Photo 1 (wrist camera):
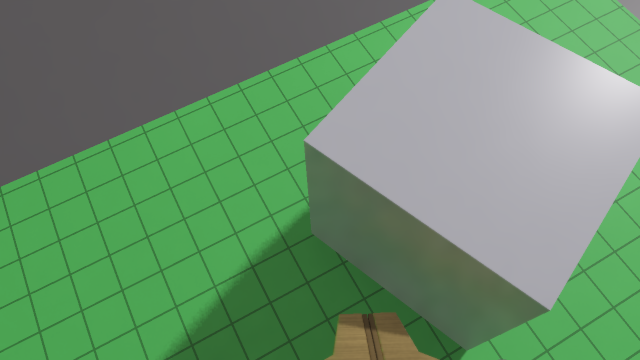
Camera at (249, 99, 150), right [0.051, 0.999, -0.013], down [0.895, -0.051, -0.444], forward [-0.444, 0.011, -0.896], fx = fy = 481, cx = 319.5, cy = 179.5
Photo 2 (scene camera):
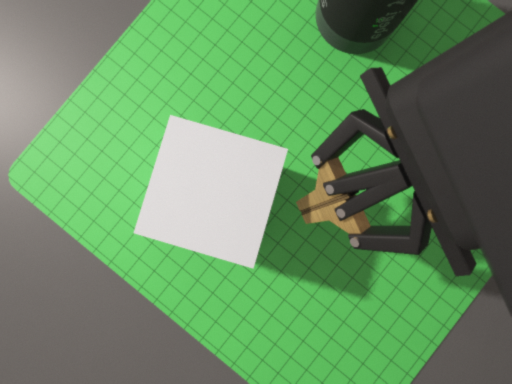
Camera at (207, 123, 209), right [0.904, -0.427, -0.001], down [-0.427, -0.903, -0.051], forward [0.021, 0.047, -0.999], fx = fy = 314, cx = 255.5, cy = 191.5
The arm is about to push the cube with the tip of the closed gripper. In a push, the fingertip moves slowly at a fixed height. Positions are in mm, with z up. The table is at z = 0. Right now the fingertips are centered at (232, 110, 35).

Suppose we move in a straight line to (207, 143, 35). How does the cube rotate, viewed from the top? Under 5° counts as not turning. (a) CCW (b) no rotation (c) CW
a
